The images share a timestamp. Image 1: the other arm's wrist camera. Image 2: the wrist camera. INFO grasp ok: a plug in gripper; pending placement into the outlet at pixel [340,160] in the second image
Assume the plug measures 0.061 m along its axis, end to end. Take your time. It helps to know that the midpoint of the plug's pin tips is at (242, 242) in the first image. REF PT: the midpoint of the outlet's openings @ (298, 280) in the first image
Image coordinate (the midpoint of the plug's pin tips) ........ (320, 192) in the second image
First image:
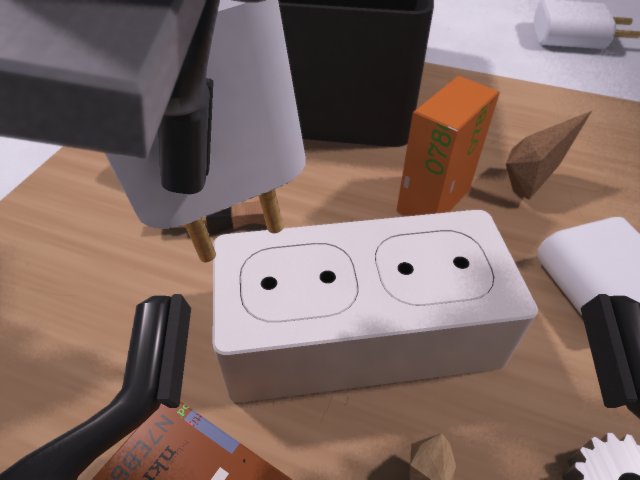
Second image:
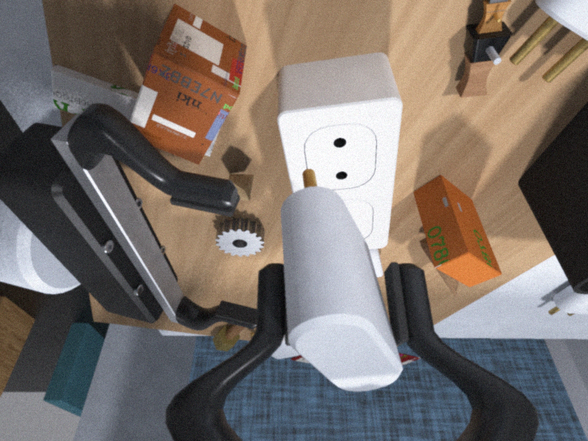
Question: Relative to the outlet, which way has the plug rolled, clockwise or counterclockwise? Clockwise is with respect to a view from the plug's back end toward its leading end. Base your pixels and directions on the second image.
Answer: counterclockwise
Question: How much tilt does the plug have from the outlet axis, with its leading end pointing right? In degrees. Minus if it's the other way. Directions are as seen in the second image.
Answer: -5
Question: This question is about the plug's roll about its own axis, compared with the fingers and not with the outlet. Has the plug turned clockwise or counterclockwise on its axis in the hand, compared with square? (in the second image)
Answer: counterclockwise
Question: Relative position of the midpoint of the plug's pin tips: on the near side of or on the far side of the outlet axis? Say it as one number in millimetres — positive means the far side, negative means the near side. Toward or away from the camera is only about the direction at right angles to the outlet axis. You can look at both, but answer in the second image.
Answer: -14.9
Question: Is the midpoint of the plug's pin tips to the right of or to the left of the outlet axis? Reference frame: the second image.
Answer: left
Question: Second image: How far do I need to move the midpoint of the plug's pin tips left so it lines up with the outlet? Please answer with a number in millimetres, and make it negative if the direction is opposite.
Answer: -9.1
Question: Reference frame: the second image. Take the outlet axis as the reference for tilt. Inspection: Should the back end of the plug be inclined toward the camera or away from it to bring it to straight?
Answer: The back end should be inclined 7° away from the camera.
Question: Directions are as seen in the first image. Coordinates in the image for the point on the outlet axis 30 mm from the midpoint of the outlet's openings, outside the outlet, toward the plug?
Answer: (295, 214)
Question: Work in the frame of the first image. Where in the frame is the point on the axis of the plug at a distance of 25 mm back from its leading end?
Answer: (217, 165)
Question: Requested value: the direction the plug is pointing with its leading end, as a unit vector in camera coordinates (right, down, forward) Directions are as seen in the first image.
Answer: [0.12, 0.70, 0.70]
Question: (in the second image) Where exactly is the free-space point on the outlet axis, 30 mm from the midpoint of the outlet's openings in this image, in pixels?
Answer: (347, 214)
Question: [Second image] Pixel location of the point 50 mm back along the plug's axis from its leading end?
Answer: (343, 319)
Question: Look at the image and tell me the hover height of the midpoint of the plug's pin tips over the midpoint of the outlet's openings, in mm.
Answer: 30.7 mm
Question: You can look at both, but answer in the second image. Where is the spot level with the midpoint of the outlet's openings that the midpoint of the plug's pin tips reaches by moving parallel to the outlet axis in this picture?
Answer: (316, 135)
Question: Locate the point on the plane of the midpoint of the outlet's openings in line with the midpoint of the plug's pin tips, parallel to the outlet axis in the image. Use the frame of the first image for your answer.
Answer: (253, 309)
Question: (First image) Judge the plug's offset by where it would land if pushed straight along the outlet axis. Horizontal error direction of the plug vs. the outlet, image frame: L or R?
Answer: L
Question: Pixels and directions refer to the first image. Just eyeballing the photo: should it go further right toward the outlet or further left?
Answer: It should go further right.
